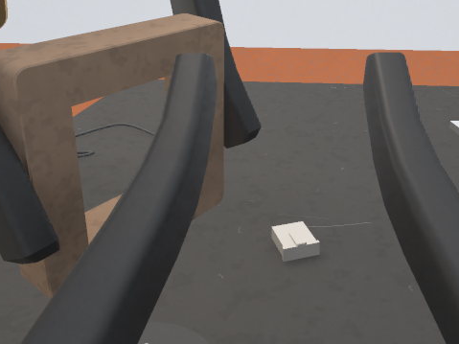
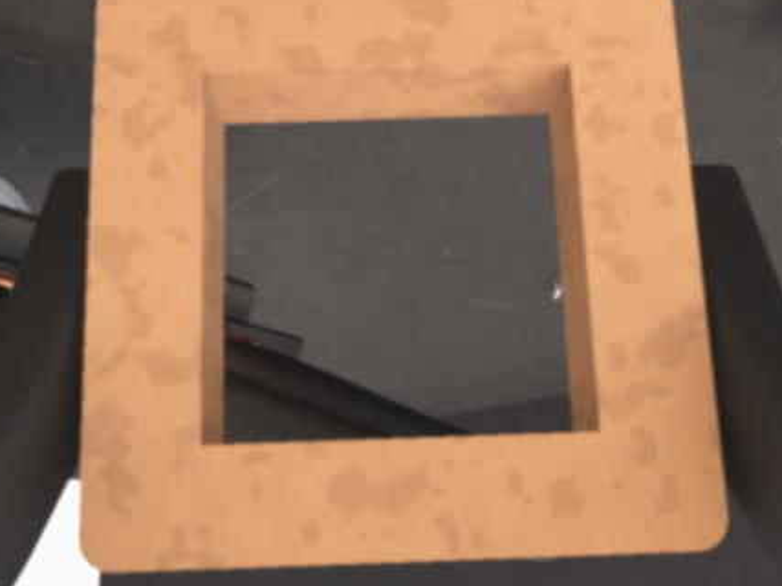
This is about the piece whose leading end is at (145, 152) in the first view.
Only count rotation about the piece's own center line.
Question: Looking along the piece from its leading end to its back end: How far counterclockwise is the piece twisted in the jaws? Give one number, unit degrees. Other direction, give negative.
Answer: -2

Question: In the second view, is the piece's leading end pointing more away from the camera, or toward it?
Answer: Away
